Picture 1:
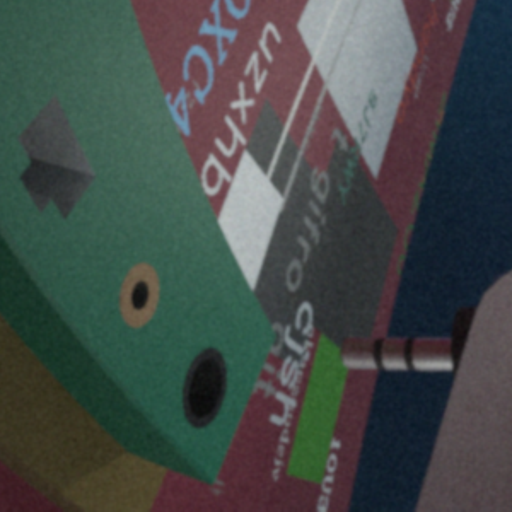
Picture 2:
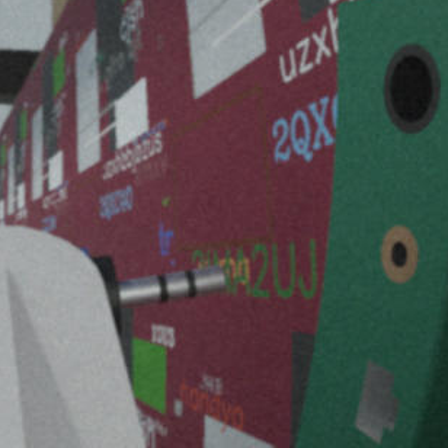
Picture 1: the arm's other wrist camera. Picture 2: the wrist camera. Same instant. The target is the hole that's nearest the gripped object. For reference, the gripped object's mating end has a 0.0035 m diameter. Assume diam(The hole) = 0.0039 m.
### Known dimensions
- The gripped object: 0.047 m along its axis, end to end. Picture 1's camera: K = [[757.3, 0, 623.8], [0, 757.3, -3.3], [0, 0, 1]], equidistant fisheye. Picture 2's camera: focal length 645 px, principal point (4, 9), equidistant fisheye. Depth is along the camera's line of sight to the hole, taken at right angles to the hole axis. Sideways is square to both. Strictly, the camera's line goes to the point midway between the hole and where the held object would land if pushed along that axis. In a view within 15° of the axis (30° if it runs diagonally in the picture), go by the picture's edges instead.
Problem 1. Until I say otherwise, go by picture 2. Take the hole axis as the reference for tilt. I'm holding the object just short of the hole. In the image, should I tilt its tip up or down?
Down
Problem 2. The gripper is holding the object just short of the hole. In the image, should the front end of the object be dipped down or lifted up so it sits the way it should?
down
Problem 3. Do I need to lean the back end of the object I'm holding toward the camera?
Yes.
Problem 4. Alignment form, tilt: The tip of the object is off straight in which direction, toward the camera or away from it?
The tip is off straight by 9° toward the camera.
